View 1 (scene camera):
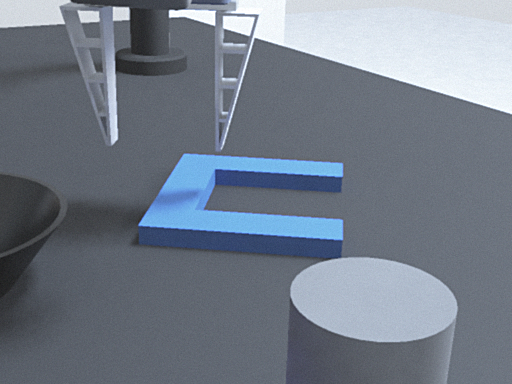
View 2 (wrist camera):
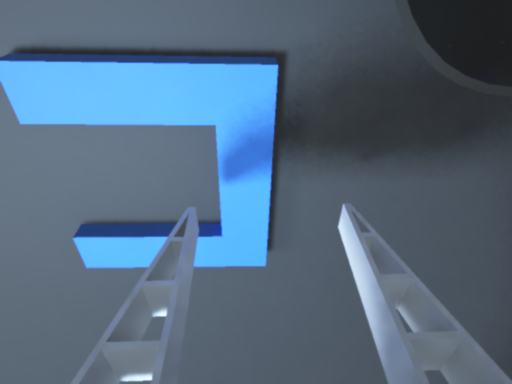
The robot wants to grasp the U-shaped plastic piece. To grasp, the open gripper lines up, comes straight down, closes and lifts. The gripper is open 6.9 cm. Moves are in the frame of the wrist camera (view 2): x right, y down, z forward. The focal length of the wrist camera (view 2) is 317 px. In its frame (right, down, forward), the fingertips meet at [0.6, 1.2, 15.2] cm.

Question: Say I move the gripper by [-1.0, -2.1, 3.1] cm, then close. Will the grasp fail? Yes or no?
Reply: No

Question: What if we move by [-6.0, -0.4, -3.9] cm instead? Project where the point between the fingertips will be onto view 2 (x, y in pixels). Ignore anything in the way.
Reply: [106, 214]

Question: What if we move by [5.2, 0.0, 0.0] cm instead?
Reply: [376, 217]

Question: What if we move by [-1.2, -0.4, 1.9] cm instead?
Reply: [245, 206]
